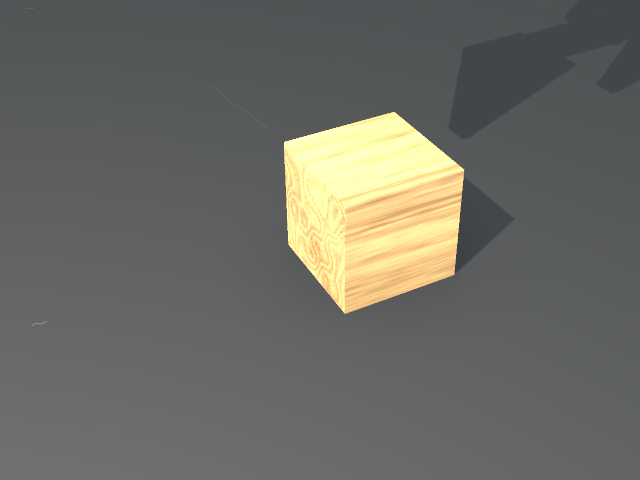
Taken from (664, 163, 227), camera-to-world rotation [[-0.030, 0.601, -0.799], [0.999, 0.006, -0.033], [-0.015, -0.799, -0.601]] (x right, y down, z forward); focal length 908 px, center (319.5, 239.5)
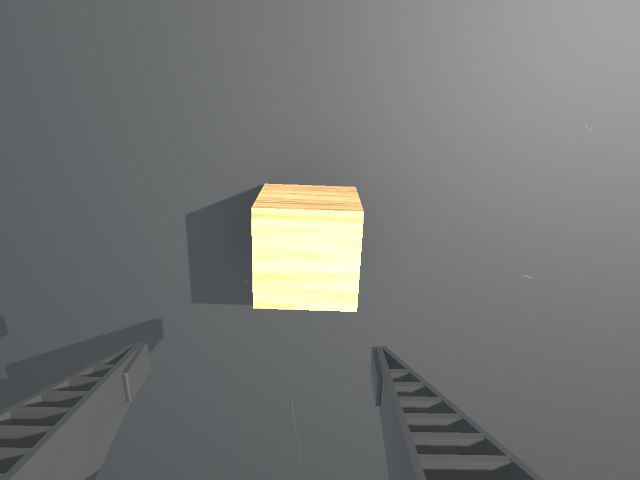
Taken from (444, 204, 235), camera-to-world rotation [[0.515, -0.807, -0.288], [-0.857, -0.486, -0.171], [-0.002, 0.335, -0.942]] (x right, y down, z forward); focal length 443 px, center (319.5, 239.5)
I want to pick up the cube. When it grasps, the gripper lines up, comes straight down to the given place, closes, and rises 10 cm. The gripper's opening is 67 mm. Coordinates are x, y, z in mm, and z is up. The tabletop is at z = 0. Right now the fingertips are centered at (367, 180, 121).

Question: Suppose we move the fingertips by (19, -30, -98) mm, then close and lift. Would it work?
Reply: No

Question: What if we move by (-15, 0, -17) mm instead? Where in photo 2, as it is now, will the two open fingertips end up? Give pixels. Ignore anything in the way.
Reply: (149, 359) and (341, 363)

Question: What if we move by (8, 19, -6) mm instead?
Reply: (110, 297) and (332, 300)
